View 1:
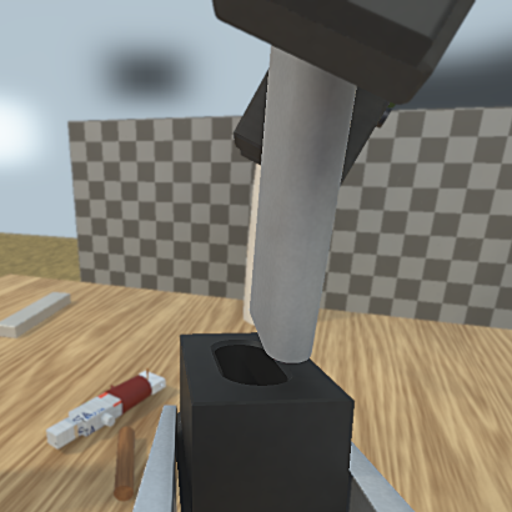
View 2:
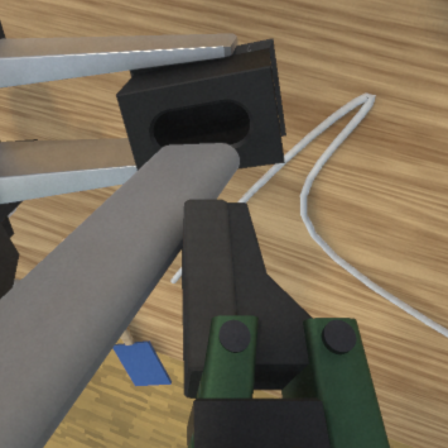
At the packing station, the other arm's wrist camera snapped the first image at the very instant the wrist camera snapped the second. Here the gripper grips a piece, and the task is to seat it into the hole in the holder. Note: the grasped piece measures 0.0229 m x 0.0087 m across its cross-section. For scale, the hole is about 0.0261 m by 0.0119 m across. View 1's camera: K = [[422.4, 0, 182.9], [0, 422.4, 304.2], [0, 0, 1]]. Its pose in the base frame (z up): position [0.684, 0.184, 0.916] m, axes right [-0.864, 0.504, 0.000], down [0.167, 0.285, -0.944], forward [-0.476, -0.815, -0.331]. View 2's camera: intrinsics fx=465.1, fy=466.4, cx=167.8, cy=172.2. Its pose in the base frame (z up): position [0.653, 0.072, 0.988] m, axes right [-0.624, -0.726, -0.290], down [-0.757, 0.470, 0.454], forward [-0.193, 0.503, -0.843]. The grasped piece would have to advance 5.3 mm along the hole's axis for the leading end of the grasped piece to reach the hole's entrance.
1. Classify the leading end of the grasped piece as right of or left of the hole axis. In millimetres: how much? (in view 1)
6 mm right
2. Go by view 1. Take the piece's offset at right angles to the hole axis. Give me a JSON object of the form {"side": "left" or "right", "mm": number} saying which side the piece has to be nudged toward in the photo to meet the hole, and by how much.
{"side": "left", "mm": 6}
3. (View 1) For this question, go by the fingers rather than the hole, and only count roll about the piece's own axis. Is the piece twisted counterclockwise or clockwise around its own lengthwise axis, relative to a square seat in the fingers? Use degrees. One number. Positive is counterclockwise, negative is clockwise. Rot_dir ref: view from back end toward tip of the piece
14
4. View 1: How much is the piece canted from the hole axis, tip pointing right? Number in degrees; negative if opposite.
-3
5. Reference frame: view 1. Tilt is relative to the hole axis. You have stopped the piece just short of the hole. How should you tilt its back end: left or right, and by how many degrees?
Left, 3°
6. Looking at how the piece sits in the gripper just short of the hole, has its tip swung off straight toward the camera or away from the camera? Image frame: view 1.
Its tip has swung 16° away from the camera.
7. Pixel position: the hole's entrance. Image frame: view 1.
(248, 358)
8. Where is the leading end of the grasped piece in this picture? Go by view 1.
(277, 334)
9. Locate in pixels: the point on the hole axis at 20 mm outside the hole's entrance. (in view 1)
(250, 262)
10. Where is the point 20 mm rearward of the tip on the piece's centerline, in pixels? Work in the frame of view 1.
(288, 240)
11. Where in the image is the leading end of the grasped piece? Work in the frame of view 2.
(199, 157)
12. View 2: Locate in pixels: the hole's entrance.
(200, 129)
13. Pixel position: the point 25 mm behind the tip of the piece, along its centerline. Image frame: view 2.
(156, 206)
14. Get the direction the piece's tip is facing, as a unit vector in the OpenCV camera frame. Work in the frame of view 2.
[0.43, -0.45, 0.78]
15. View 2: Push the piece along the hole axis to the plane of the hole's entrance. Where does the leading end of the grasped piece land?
(201, 149)
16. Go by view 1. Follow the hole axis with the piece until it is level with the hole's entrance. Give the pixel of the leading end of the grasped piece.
(276, 359)
